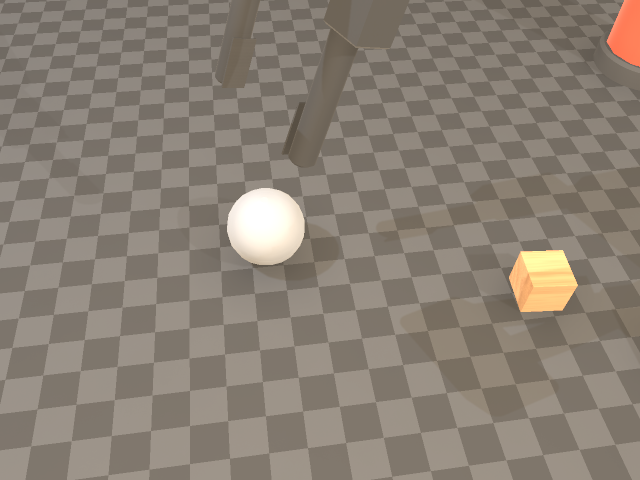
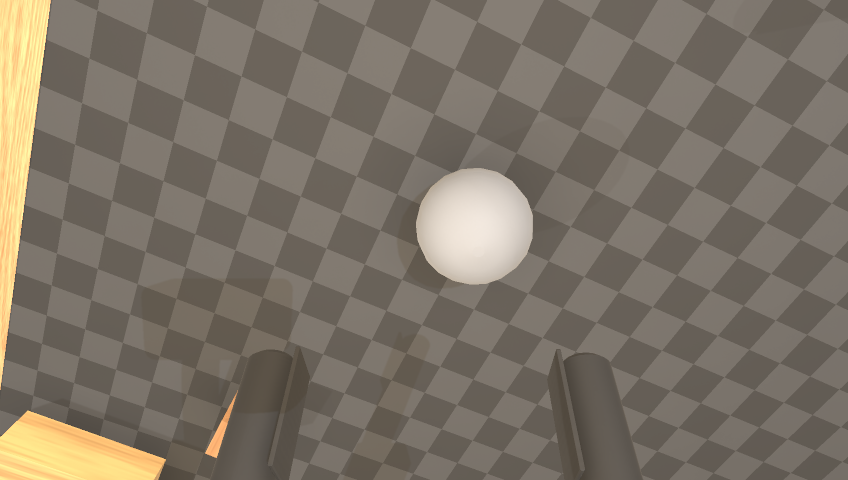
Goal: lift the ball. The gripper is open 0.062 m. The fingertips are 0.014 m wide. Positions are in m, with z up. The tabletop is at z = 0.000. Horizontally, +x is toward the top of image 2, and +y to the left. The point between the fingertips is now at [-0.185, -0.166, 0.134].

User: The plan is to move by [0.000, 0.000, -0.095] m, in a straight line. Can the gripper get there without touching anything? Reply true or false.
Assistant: false

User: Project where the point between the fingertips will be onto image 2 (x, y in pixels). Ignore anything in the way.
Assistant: [431, 221]

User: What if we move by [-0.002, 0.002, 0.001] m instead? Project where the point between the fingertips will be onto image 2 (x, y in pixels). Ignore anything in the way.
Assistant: [419, 369]

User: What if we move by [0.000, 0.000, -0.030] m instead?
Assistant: [429, 300]

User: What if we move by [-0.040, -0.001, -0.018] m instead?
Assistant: [432, 426]
